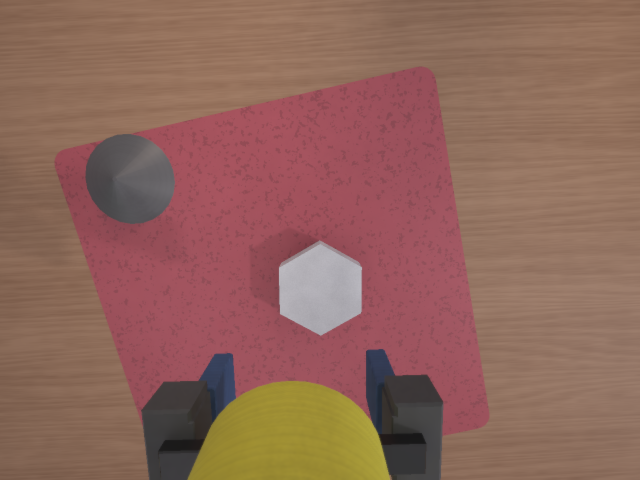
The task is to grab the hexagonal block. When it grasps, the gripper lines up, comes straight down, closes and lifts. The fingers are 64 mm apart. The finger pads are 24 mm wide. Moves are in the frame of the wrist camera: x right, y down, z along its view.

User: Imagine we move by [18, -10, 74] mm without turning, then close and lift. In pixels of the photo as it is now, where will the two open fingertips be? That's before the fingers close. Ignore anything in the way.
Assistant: [286, 320] and [376, 318]

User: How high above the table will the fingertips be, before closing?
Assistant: 13 mm

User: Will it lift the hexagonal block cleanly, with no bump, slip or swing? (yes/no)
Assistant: no

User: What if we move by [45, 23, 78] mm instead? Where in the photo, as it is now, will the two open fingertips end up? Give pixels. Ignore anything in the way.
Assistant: [324, 366] and [413, 363]

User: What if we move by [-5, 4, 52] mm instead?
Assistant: [247, 350] and [347, 348]
